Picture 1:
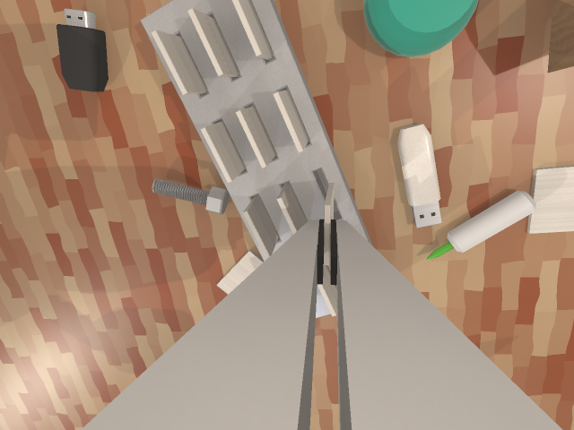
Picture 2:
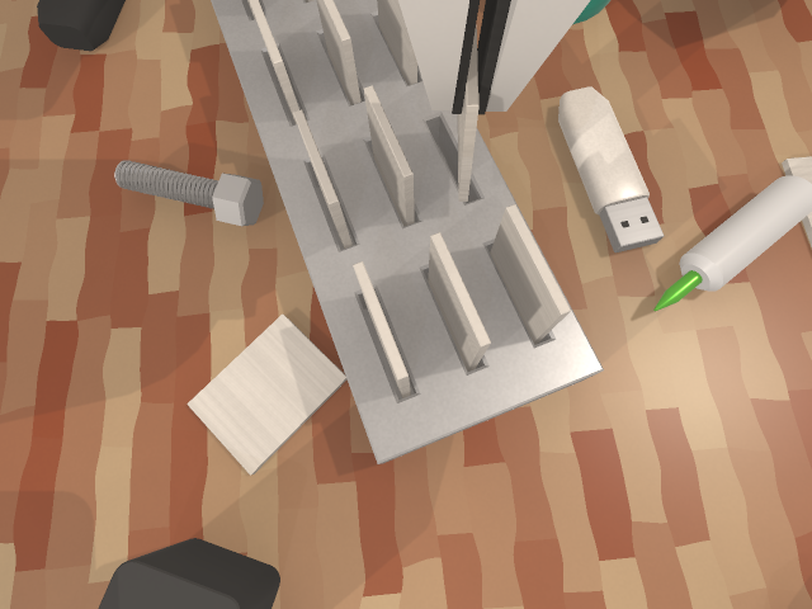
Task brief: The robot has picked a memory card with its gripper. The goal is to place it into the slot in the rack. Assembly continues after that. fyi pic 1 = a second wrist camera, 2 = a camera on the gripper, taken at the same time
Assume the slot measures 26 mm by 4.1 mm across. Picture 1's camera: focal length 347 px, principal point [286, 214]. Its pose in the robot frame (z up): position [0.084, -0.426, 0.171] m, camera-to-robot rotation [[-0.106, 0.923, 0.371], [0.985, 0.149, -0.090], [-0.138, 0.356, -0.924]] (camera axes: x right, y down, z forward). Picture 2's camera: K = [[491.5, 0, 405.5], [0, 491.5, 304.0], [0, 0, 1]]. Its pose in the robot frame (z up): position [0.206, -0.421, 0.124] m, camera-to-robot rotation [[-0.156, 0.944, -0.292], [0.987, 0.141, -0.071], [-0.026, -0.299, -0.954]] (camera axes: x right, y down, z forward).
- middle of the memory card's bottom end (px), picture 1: [331, 208]
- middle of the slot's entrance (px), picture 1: [327, 195]
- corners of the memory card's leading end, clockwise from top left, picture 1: [329, 182], [334, 182], [333, 232], [328, 232]
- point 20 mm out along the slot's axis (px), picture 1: [326, 210]
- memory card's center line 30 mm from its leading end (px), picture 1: [327, 234]
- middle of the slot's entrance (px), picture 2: [452, 156]
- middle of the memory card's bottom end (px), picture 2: [462, 157]
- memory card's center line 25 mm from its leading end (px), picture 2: [468, 79]
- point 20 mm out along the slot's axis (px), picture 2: [458, 101]
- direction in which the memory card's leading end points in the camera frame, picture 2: [0.06, 0.31, 0.95]
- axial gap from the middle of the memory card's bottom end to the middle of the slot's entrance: 5.7 mm
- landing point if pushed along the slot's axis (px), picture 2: [460, 170]
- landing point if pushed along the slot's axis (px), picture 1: [331, 204]

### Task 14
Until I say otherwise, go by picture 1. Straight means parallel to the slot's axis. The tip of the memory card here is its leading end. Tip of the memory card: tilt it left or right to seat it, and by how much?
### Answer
Left by 2.0°

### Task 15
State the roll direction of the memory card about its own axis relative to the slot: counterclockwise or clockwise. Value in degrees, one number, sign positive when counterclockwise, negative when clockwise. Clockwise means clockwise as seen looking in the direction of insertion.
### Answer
-22.8

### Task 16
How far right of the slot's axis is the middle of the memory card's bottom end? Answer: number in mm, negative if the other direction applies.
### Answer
2.2

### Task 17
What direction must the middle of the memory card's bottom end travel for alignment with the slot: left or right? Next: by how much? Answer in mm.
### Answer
left, 2.2 mm

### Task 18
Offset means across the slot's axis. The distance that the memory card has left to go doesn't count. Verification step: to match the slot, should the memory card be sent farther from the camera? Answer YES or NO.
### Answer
NO

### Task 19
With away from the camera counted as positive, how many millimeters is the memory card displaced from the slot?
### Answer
3.9 mm

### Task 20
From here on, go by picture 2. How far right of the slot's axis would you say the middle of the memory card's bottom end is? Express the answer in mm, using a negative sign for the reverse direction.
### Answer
2.4

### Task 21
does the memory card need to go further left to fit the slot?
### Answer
yes
